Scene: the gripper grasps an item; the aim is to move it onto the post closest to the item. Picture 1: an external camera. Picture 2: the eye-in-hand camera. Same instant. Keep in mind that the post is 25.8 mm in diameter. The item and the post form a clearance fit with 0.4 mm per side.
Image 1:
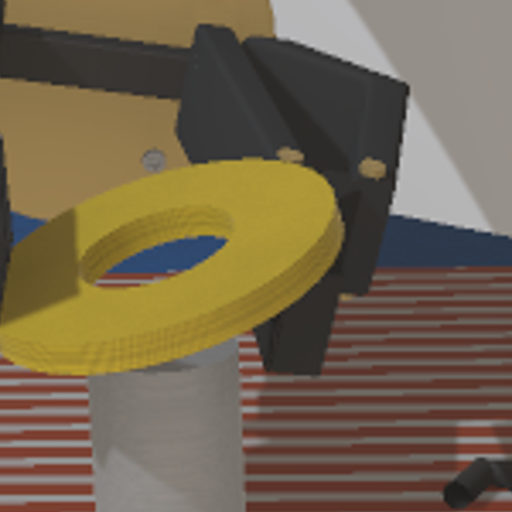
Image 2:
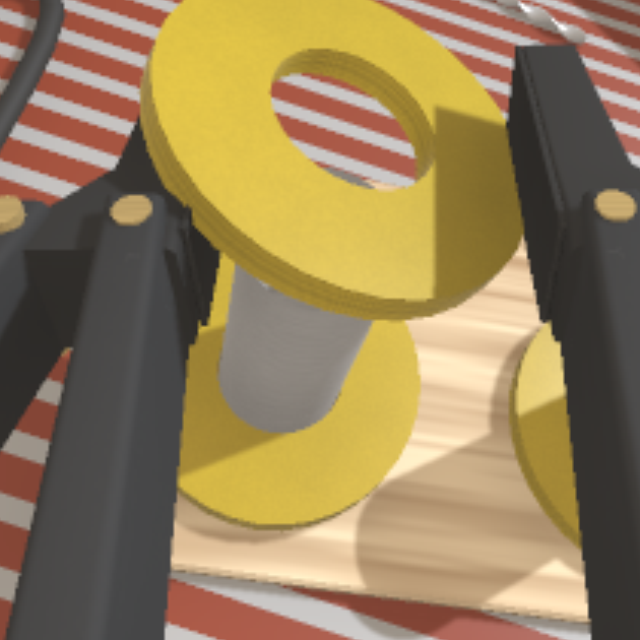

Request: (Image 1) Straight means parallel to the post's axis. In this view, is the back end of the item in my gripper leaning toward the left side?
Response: Yes

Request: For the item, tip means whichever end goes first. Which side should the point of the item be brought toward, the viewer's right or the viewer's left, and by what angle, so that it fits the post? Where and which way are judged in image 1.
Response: The viewer's left, 15°

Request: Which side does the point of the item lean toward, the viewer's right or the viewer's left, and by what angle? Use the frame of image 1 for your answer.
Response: The viewer's right, 15°

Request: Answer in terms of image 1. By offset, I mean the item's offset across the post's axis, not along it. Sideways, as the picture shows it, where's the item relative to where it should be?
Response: Too far right

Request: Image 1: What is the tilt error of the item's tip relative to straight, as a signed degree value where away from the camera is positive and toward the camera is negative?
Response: +9°

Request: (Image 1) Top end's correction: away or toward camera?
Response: away

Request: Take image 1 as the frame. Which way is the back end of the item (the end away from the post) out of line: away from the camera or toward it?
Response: Toward it

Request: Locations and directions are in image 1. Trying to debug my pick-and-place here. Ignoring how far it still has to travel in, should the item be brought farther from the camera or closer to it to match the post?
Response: Farther

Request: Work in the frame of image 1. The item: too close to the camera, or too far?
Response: Too close

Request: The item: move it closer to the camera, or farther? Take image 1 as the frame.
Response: Farther
